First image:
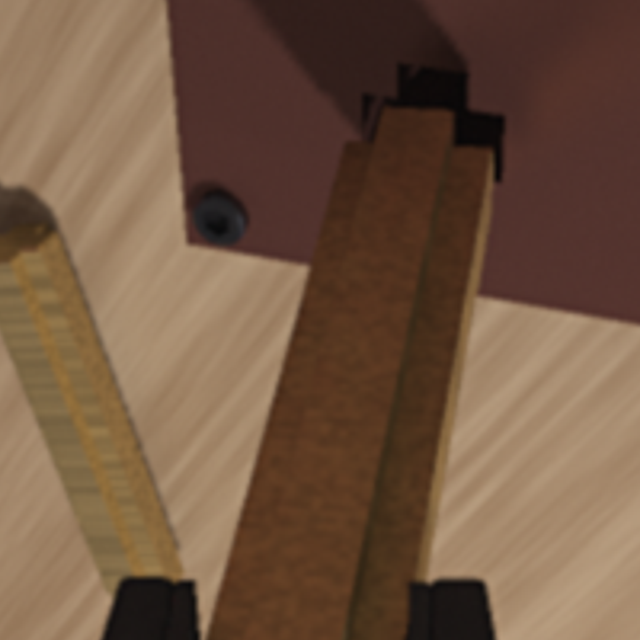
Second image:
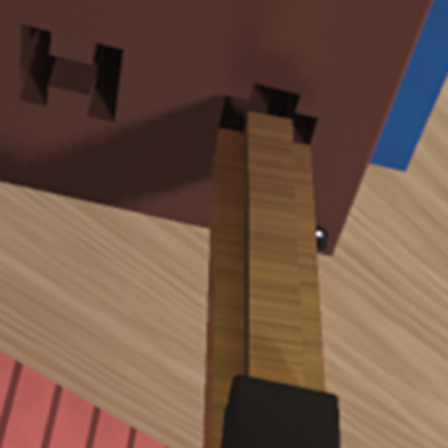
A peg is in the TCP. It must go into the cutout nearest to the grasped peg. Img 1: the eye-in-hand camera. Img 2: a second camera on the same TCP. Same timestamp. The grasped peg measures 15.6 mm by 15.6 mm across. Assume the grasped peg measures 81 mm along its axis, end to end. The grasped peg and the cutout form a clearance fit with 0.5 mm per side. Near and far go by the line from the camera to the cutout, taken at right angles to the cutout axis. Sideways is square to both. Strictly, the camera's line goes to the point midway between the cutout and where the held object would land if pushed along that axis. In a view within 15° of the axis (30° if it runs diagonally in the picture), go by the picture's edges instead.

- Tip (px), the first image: x=419, y=172
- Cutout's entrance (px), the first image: x=432, y=138
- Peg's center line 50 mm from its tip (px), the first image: x=349, y=483
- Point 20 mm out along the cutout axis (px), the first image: x=373, y=225
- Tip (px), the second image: x=260, y=153
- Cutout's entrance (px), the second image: x=267, y=123
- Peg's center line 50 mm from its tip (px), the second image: x=263, y=359
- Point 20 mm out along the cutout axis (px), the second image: x=255, y=208
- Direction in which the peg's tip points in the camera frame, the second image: [-0.05, -0.76, 0.65]
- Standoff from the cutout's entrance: 0.0088 m
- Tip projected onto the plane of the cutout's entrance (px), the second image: x=266, y=117
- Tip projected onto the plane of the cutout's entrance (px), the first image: x=444, y=135
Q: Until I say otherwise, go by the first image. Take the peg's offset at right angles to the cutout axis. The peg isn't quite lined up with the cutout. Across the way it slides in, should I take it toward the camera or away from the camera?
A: away
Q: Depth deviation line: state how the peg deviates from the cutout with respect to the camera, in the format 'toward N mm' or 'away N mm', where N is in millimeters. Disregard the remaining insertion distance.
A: toward 1.2 mm
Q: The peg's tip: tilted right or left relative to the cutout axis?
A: Left
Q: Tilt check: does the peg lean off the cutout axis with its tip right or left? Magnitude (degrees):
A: Left, 12°
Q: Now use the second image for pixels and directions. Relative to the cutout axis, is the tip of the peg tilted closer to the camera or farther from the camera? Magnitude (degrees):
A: Farther, 10°
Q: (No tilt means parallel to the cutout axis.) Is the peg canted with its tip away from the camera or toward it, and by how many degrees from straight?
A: Tip away from the camera, 10°
